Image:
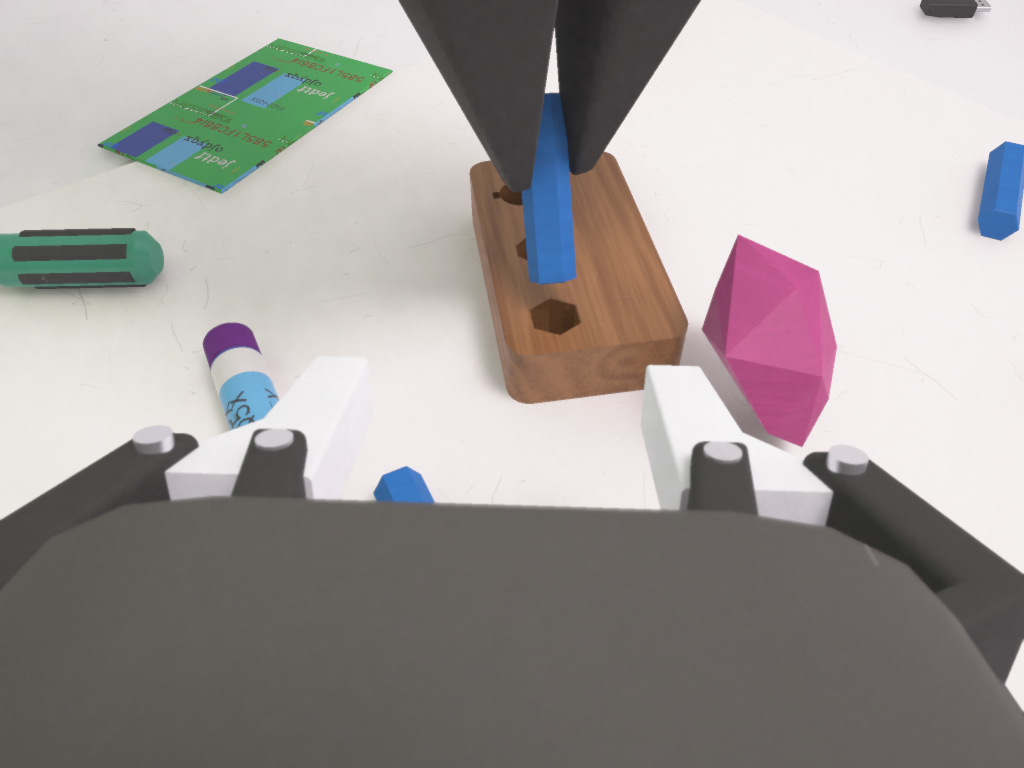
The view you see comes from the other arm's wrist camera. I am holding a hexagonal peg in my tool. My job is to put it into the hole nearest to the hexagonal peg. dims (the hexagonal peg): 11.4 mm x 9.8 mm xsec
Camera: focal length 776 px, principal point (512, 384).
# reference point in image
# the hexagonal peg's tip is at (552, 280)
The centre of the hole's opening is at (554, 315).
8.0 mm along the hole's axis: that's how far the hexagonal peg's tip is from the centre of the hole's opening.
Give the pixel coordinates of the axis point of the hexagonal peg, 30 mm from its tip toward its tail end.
(542, 150)
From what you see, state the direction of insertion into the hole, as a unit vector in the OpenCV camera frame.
[0.01, 0.67, 0.75]
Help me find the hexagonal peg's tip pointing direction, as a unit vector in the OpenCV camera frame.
[0.09, 0.95, 0.29]
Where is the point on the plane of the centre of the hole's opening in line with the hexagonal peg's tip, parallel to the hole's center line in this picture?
(551, 305)
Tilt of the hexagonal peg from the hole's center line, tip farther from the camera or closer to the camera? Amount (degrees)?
closer, 31°
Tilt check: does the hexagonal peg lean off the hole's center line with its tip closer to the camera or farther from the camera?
closer
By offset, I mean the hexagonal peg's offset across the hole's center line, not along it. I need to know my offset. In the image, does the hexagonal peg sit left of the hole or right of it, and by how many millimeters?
Left of it, 0.8 mm
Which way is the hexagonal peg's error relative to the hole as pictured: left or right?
Left
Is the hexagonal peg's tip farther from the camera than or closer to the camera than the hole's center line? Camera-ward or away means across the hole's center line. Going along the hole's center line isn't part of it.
farther
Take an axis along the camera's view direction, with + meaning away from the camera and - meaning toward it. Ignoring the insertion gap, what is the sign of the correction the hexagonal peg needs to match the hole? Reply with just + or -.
-
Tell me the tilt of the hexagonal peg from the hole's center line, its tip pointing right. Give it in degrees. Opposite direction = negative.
6
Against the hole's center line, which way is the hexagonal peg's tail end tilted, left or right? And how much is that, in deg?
left, 6°
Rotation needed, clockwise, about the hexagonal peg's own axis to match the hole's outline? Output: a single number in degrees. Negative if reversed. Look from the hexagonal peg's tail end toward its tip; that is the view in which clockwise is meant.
17
